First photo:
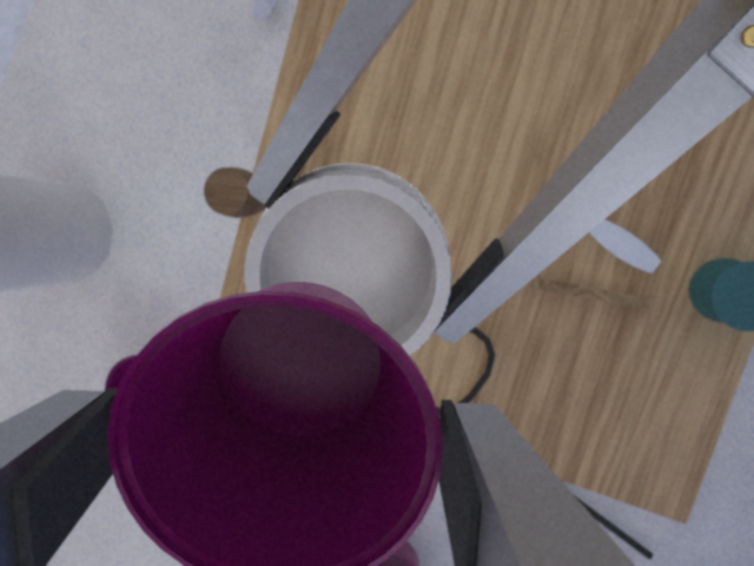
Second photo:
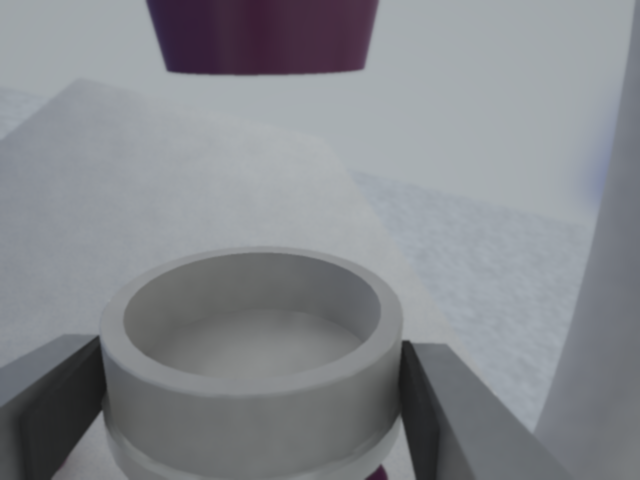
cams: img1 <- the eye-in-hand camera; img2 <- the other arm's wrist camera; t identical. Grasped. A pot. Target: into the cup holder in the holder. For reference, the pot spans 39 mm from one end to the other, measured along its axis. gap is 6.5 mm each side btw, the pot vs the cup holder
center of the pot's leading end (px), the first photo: x=300, y=362
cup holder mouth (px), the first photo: x=348, y=278
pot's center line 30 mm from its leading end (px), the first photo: x=282, y=428
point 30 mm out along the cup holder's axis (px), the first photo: x=343, y=307
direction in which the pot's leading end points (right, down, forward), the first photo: [-0.01, -0.28, 0.96]
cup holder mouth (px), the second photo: x=255, y=302
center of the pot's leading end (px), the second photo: x=267, y=68
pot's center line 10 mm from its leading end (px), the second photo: x=264, y=12
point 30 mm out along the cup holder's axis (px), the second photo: x=250, y=155
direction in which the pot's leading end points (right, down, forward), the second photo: [0.01, 0.94, 0.35]
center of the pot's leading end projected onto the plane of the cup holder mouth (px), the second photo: x=270, y=275
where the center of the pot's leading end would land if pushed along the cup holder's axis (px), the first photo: x=316, y=308
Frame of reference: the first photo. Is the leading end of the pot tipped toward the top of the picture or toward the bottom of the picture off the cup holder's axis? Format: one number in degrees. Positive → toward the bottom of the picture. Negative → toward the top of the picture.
-2.4
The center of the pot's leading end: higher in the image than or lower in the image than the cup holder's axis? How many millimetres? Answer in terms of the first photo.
lower, 9 mm
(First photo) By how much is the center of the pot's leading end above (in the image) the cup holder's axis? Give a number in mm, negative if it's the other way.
-9
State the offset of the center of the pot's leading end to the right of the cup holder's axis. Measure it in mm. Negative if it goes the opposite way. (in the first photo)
-9
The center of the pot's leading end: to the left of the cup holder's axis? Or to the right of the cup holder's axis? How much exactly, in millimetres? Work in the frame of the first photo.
left, 9 mm
